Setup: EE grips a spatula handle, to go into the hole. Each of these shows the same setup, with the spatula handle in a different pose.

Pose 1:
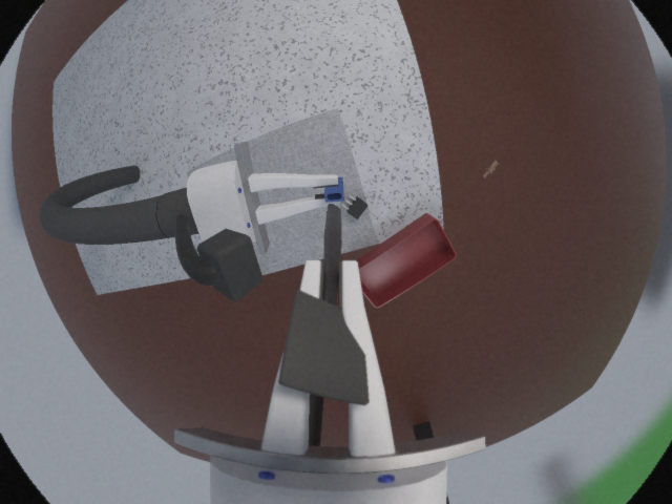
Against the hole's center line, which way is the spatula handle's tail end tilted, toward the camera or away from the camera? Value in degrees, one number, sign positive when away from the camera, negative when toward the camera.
0
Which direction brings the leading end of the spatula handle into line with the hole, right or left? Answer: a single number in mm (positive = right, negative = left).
-0.6
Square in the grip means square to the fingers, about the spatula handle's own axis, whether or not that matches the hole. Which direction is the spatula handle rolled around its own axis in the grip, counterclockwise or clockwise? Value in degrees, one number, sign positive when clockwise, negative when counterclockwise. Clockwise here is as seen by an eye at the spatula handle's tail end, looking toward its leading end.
+31
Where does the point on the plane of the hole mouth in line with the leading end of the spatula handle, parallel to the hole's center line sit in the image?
[334, 199]

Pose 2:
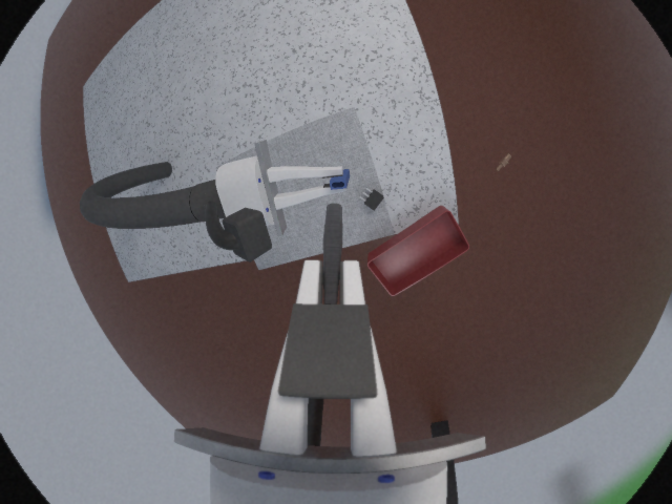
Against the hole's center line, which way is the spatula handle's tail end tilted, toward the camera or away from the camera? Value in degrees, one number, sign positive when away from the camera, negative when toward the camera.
-2
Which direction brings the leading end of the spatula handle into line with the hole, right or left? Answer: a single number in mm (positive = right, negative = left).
-3.4
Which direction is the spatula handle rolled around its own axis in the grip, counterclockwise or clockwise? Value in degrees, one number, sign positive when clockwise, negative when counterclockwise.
0
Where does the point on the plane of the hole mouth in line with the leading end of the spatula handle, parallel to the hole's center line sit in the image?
[341, 184]

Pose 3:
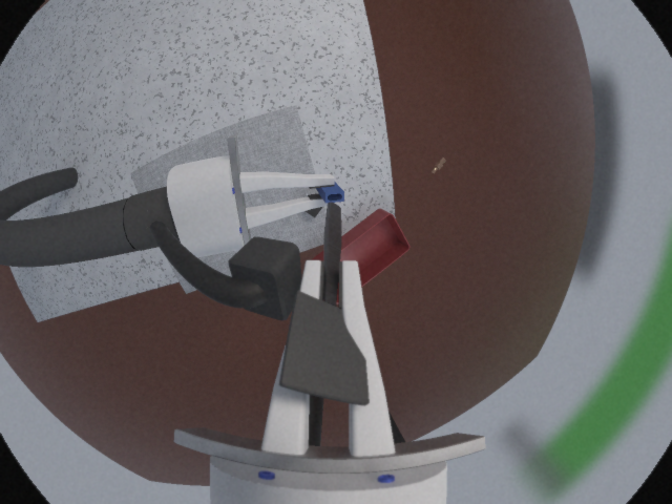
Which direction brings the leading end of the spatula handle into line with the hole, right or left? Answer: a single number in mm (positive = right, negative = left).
+4.0
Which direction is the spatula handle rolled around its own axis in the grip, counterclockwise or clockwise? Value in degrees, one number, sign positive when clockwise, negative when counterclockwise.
+30
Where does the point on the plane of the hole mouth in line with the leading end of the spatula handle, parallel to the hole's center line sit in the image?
[330, 199]

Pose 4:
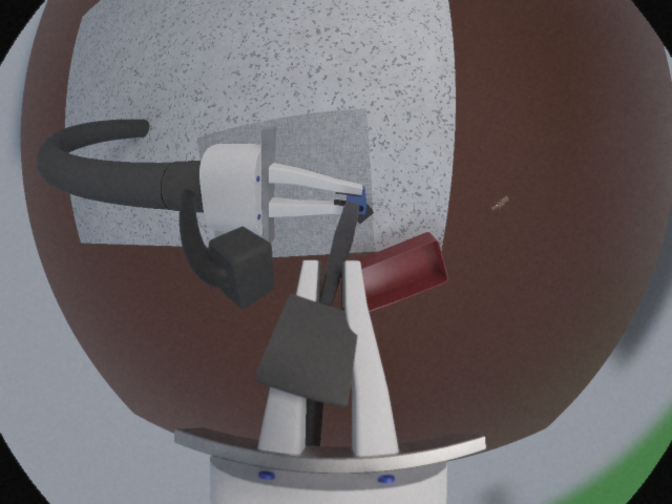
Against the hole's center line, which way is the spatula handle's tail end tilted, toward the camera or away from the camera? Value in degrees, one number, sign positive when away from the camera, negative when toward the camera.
+1
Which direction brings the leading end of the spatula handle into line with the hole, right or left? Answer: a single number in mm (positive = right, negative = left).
+2.4
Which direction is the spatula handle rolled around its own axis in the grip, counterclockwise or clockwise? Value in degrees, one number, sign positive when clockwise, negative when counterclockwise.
+15
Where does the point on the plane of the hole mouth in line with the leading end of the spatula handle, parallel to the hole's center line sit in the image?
[353, 201]

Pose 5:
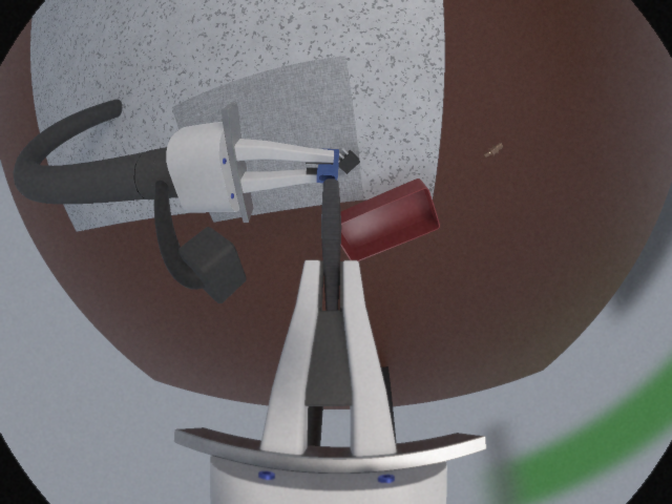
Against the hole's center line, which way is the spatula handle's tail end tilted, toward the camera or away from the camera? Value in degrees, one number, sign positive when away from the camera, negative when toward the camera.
-2
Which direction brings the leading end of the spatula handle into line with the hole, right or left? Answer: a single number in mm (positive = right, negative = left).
-3.1
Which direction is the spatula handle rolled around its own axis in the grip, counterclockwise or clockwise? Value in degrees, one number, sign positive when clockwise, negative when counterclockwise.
0
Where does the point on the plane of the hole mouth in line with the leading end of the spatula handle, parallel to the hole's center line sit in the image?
[331, 175]

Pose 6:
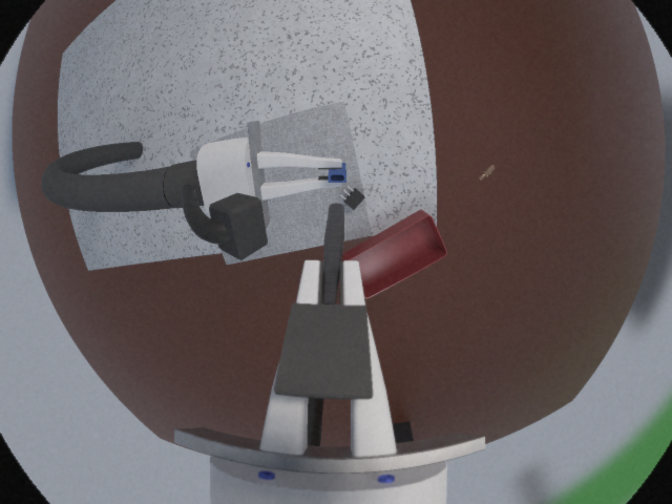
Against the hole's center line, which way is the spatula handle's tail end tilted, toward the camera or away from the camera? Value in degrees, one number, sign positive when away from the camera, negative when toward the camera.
0
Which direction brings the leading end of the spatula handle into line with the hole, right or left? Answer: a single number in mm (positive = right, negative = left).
-0.7
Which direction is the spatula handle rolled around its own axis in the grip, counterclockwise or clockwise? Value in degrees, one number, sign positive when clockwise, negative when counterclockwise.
0
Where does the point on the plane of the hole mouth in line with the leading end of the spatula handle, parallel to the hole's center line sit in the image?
[337, 190]
